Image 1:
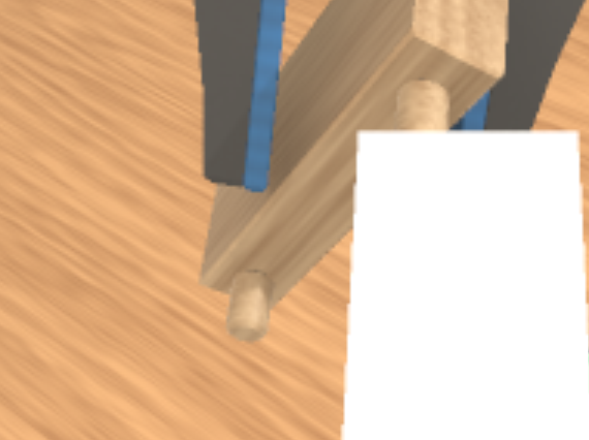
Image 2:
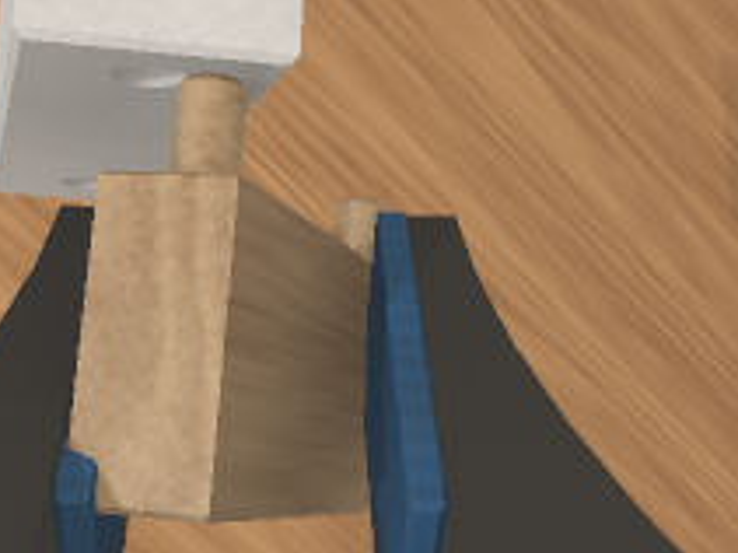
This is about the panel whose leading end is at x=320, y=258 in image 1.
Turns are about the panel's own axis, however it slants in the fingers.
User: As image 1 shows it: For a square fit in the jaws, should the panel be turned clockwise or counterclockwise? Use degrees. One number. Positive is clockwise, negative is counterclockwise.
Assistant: -20
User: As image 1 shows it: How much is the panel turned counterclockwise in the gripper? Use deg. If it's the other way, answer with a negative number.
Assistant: -20
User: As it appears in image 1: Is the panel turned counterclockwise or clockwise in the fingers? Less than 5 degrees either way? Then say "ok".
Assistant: Clockwise
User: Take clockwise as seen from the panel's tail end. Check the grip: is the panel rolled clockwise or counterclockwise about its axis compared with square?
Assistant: Counterclockwise
